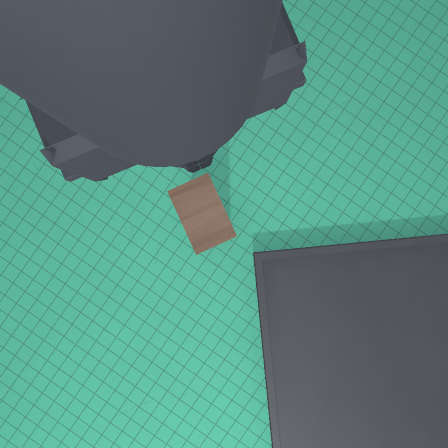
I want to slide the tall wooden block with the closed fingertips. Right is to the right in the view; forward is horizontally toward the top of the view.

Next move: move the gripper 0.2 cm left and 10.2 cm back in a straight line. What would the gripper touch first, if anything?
The tall wooden block
